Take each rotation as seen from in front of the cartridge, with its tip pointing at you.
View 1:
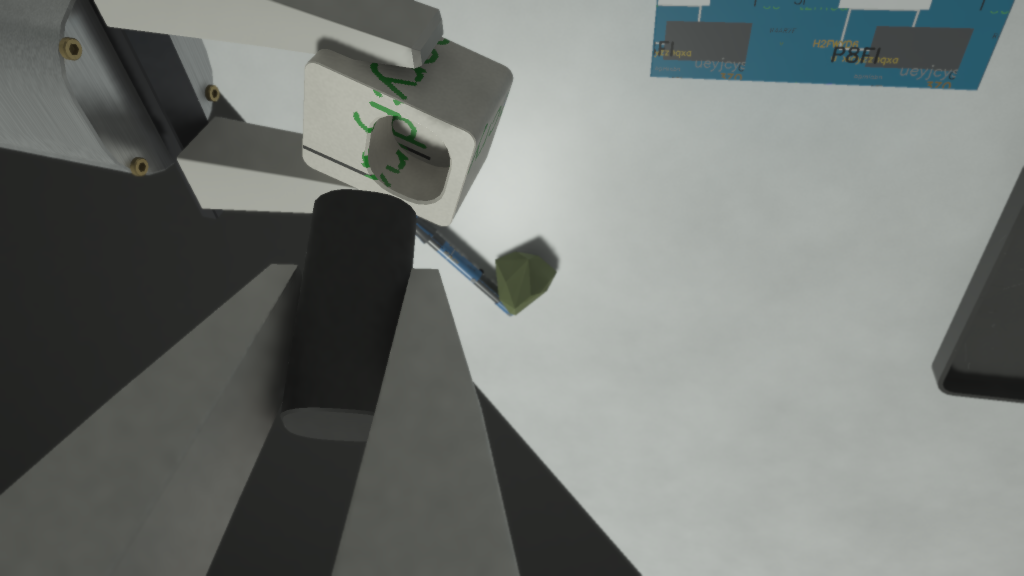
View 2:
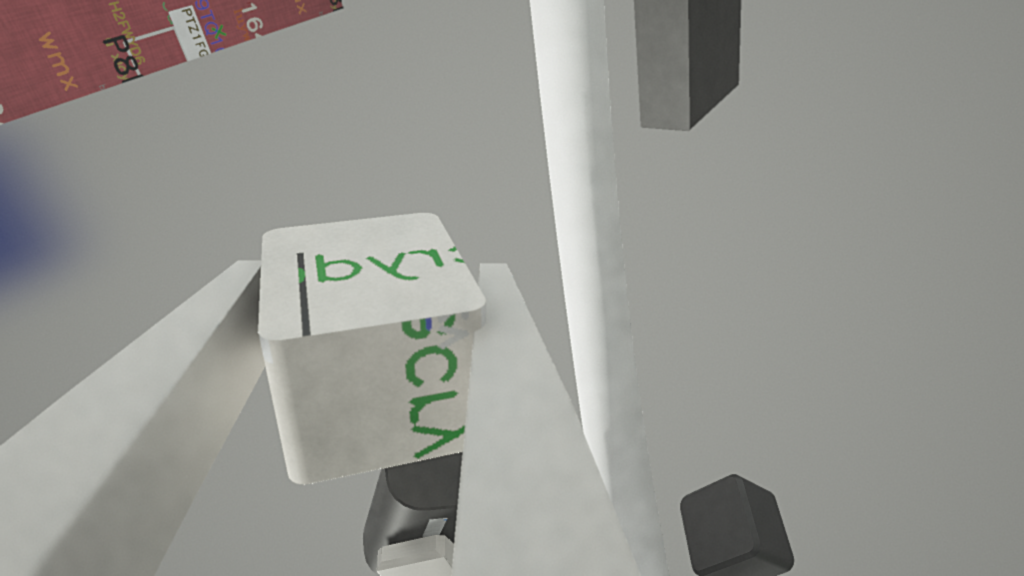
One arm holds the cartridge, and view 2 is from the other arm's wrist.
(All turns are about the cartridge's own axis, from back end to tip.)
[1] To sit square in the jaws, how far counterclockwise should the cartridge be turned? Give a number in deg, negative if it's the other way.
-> -10

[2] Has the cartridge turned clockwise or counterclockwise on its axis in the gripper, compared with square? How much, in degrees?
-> counterclockwise, 10°
